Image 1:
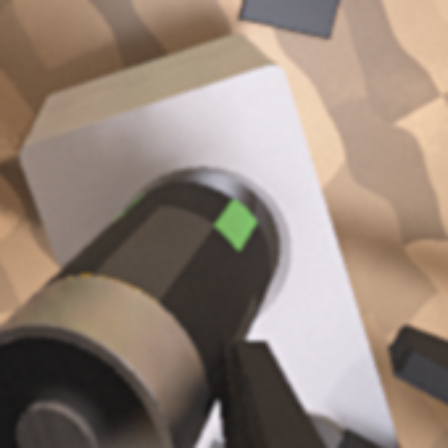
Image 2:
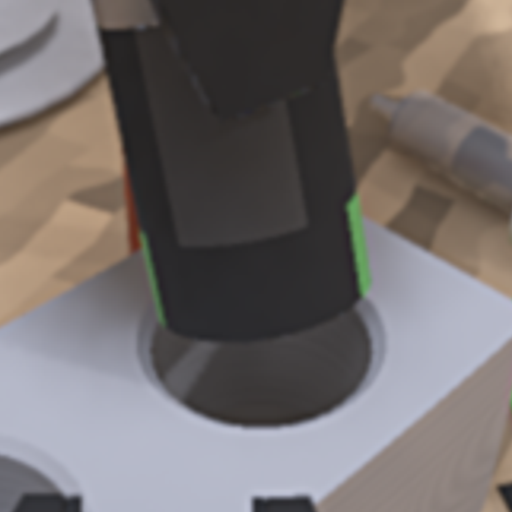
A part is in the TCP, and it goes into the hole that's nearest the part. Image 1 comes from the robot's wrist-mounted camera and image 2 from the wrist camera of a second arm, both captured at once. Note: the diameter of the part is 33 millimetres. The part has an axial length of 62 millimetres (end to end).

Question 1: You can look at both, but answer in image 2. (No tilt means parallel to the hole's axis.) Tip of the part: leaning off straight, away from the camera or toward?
Toward
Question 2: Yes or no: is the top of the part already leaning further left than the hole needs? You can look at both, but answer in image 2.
yes
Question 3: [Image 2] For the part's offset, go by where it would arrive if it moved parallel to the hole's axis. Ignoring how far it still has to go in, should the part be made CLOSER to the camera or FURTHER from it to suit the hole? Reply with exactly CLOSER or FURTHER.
CLOSER
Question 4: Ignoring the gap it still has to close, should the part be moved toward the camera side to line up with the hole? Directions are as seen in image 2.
Yes
